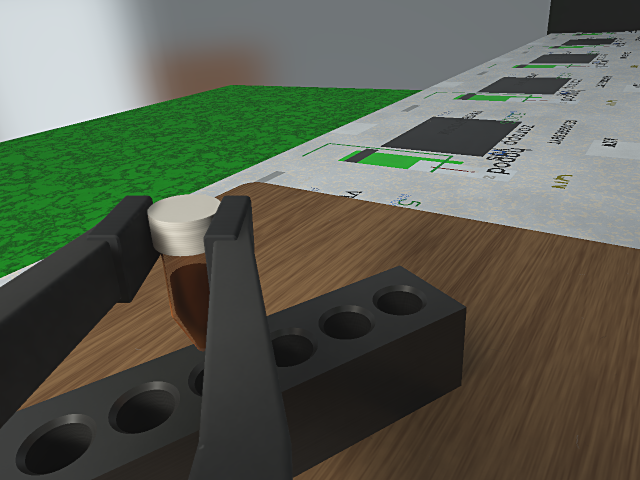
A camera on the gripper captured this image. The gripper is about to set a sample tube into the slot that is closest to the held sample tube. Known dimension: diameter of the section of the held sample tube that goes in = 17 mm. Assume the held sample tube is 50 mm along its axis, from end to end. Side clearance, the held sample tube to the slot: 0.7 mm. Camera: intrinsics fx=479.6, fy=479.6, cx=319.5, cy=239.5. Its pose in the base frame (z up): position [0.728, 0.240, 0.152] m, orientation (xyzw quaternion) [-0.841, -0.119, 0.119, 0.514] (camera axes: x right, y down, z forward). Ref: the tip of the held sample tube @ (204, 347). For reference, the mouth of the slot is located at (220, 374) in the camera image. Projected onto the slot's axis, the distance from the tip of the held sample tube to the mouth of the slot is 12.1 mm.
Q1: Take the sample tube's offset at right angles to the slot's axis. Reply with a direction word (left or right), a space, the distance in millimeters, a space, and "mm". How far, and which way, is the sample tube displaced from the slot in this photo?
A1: left 3.3 mm
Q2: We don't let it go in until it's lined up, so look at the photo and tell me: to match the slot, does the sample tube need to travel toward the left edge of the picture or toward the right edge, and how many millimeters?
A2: Toward the right edge, 3.3 mm
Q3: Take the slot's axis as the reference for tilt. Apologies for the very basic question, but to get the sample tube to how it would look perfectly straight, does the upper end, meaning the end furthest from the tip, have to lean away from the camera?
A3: Yes
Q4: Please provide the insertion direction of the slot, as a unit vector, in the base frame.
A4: [0.00, 0.00, -1.00]
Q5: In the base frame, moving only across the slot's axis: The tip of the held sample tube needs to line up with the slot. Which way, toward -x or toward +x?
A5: +x
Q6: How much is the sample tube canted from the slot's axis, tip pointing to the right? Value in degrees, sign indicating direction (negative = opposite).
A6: -4
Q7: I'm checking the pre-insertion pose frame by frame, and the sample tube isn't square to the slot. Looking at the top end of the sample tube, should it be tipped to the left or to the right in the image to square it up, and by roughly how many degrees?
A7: To the left, about 4°
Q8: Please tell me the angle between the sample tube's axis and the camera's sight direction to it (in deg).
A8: 52°
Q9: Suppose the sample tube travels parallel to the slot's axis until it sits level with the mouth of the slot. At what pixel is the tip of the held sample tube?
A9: (210, 375)
